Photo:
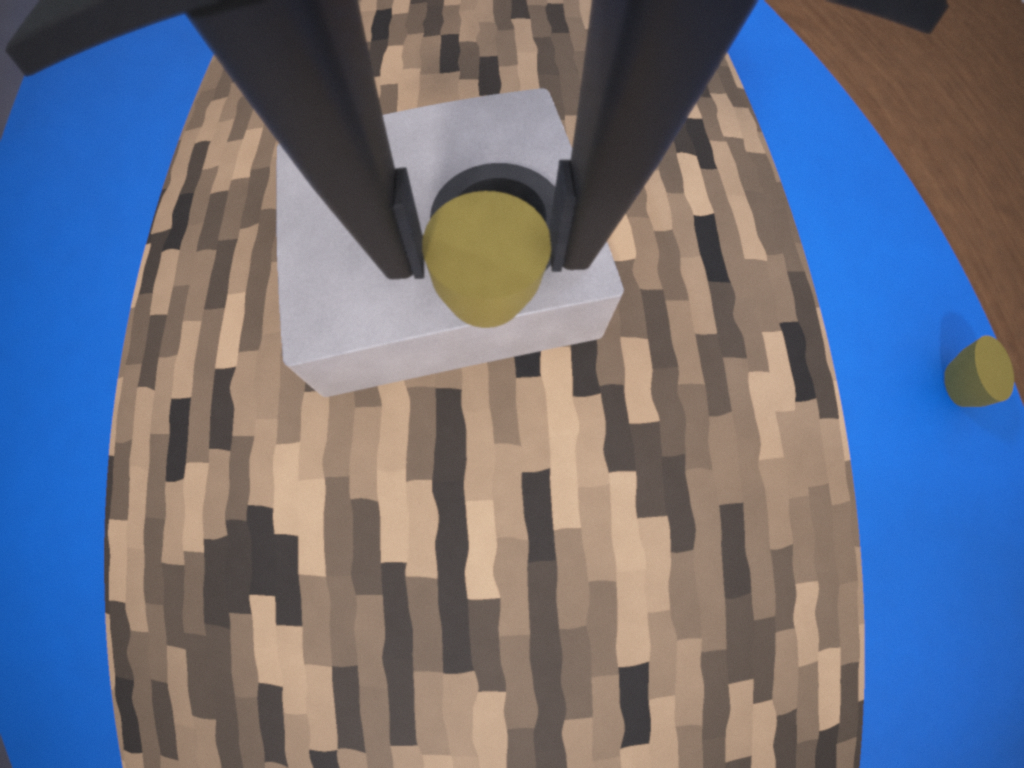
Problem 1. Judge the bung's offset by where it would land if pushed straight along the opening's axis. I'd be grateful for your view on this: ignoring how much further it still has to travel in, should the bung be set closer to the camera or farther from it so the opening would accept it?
farther
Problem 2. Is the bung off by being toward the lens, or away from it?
Toward the lens, 27 mm.
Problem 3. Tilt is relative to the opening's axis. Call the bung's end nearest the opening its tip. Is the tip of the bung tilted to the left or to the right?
The tip is tilted to the left.
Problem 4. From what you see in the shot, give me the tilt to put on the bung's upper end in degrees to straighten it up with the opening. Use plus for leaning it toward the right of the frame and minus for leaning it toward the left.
-2°
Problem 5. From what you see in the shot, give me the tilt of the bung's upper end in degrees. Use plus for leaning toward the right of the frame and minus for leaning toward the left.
2°
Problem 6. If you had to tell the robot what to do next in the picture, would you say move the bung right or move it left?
I'd say move it right.
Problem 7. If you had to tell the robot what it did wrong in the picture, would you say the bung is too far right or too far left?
I'd say it's too far left.
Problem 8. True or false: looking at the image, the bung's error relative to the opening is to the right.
False
